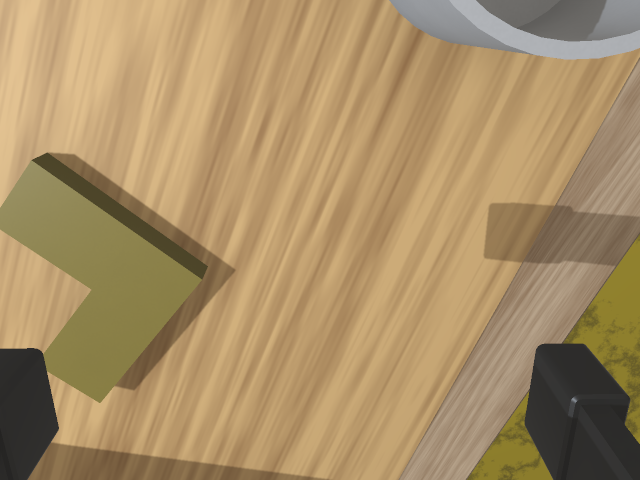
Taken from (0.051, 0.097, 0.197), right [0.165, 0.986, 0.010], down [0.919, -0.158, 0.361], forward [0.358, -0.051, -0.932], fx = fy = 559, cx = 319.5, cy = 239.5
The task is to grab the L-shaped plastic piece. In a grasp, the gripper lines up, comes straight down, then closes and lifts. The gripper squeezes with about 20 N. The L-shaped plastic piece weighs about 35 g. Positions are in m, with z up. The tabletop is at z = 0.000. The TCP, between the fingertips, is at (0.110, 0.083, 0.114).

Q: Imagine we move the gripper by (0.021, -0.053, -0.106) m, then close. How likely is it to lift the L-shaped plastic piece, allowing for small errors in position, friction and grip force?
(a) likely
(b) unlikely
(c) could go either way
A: c
